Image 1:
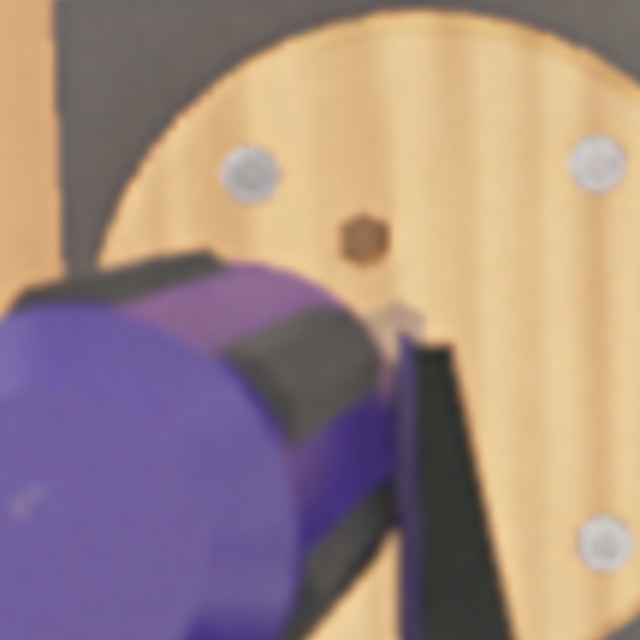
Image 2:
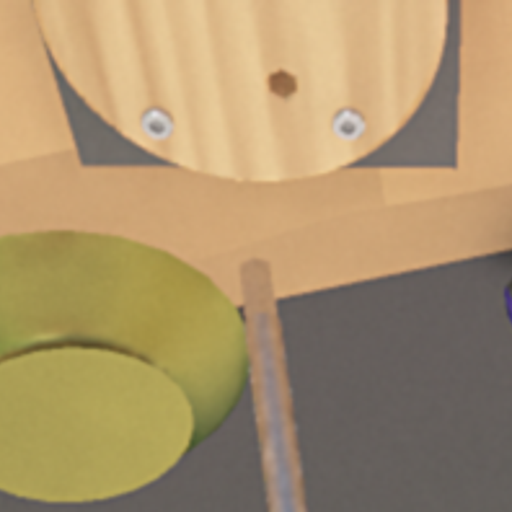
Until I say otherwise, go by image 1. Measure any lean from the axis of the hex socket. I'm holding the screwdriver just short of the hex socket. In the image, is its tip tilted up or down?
Down
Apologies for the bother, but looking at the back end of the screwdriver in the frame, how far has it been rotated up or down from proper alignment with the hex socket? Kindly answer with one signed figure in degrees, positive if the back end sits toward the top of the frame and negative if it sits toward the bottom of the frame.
+5°
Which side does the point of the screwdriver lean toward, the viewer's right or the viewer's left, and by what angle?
The viewer's right, 11°
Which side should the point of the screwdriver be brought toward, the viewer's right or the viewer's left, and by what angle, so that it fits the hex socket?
The viewer's left, 11°
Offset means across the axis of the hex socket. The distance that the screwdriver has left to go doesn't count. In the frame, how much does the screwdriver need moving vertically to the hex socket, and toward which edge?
1.5 mm, toward the top edge
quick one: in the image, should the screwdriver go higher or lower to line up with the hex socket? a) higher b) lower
a
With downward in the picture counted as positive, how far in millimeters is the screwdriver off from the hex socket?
+1.5 mm
